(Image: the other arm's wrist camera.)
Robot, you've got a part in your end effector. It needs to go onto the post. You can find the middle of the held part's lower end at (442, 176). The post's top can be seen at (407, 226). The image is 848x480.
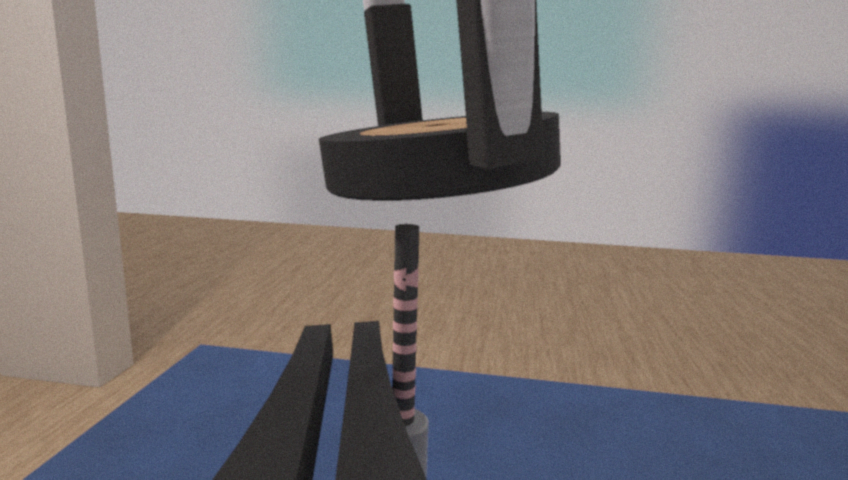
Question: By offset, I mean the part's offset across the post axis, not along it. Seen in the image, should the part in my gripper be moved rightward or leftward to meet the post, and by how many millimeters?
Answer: Leftward, 7.5 mm
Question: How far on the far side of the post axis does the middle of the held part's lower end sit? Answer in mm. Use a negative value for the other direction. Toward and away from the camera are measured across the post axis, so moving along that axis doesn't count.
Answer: 8.6
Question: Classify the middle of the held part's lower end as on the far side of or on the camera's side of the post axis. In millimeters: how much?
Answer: 8.6 mm to the far side
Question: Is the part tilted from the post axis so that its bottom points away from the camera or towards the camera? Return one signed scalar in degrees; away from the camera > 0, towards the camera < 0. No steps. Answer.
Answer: 1
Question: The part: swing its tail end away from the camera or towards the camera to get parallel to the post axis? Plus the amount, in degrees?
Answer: 1° away
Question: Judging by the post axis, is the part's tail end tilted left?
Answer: Yes
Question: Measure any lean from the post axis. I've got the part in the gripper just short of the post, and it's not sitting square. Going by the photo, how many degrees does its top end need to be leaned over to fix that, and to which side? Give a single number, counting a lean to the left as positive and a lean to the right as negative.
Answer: -8°
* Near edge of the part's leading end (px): (446, 198)
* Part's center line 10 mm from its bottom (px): (438, 132)
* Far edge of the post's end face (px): (407, 223)
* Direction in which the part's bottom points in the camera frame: [0.10, 0.96, 0.26]
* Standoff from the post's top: 10.2 mm
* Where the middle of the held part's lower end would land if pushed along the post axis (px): (440, 219)
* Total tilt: 8°
